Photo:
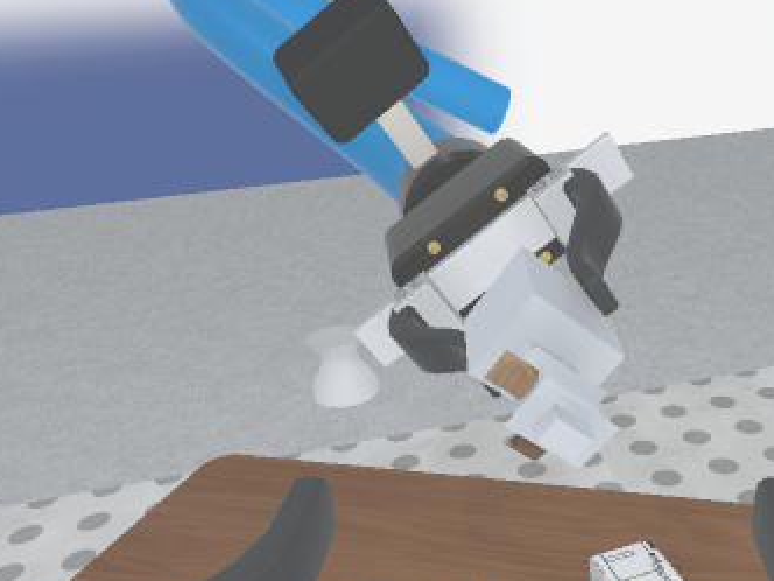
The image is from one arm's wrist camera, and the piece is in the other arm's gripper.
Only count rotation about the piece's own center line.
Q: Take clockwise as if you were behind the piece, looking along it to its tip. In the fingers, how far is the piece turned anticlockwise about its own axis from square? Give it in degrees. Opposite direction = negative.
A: -18.2
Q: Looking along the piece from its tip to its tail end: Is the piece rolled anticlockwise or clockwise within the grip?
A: Anticlockwise
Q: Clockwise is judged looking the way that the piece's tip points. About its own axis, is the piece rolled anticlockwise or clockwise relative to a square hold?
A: Clockwise
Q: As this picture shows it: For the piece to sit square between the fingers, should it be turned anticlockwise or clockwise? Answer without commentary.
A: Clockwise
